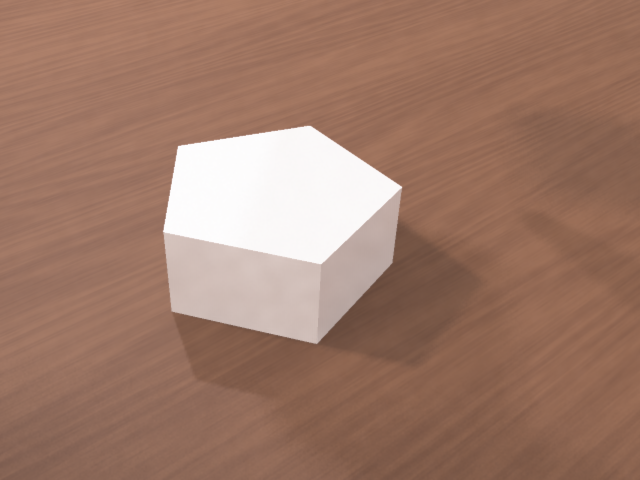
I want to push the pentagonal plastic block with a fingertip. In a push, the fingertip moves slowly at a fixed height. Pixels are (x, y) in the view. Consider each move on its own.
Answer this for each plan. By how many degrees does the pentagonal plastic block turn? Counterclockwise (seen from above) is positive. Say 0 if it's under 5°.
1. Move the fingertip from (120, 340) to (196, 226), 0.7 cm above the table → -12
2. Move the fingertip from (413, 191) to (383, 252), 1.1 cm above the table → -18
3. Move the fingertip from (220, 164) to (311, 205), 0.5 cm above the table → -24
